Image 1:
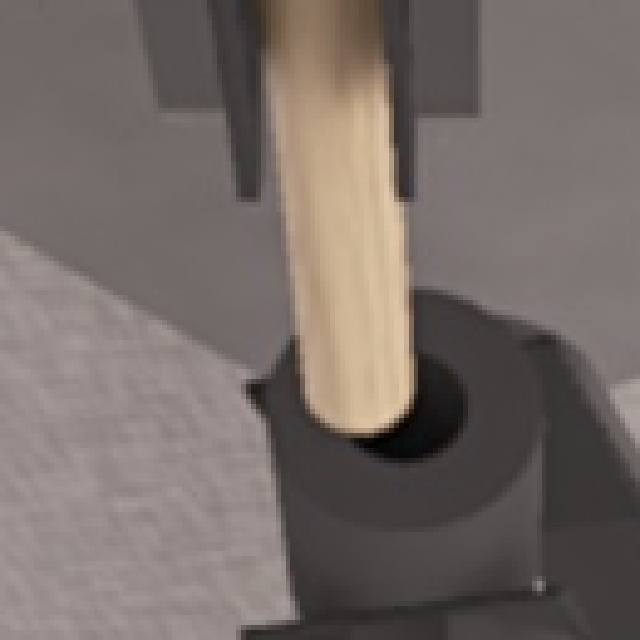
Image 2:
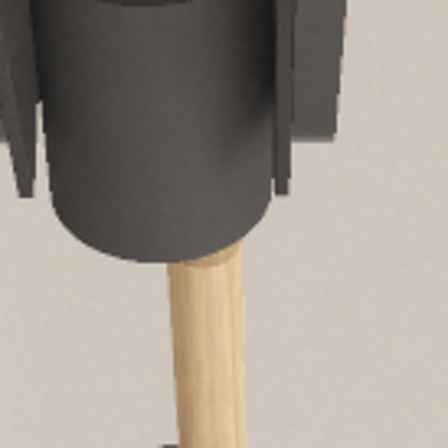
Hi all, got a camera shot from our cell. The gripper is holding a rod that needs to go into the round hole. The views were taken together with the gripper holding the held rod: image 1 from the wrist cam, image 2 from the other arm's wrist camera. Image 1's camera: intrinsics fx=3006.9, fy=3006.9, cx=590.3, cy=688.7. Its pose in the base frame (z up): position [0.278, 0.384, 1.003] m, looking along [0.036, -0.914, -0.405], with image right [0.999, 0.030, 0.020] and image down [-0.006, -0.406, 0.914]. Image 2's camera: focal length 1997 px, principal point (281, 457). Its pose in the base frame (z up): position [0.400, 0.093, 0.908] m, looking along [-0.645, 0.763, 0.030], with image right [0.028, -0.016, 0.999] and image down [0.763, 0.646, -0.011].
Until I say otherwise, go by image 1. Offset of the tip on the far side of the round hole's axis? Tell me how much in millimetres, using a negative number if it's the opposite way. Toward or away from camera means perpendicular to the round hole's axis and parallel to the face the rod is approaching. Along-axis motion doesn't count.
-3
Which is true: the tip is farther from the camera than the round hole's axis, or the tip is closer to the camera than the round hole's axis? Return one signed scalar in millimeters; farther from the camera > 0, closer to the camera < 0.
-3
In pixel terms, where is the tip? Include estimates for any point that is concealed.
(359, 391)
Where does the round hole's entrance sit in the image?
(404, 407)
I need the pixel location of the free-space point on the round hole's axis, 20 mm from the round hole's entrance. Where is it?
(394, 248)
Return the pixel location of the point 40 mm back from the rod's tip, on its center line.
(326, 21)
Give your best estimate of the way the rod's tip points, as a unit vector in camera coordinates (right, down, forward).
[-0.03, 0.39, 0.92]
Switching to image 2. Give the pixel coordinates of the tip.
(203, 234)
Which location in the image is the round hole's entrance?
(161, 186)
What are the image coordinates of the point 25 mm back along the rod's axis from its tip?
(211, 419)
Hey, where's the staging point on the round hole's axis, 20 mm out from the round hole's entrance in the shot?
(170, 348)
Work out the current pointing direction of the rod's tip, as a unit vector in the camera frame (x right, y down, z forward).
[0.00, -0.64, -0.76]
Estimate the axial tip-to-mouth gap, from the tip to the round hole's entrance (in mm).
8 mm
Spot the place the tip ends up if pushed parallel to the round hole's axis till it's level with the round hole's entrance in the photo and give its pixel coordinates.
(200, 164)
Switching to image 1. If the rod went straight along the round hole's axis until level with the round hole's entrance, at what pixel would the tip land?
(364, 451)
